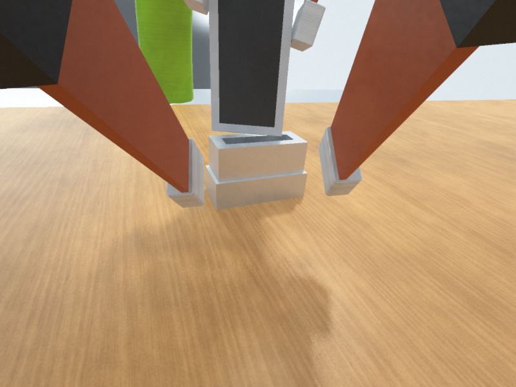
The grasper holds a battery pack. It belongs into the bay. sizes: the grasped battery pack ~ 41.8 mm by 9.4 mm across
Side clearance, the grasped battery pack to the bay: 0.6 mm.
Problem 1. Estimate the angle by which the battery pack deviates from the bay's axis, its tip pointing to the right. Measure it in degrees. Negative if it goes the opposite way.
0.7
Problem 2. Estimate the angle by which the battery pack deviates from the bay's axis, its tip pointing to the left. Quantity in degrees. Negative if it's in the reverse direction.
-0.7
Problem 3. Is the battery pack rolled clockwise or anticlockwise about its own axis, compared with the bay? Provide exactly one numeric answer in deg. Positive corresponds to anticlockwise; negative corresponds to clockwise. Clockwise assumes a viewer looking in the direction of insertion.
-28.1
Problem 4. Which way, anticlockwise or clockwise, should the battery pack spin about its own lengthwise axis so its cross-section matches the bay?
Anticlockwise
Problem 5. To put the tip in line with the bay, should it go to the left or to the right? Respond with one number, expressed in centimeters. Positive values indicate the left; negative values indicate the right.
-0.69
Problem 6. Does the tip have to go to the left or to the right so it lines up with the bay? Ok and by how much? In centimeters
Right, 0.69 cm
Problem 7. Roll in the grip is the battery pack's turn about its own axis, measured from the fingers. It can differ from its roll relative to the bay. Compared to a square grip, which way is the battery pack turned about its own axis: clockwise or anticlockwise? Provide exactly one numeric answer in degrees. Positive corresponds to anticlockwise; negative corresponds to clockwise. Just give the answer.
-7.1
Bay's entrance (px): [258, 139]
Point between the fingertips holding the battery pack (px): [248, 26]
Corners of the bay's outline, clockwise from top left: [221, 138], [286, 134], [294, 139], [226, 144]
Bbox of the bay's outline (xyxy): [221, 134, 294, 144]
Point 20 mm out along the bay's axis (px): [260, 104]
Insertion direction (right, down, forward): [-0.06, 0.87, 0.49]
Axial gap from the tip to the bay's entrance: 0.29 cm
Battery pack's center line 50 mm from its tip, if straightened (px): [252, 36]
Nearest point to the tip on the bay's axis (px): [258, 134]
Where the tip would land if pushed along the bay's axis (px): [247, 136]
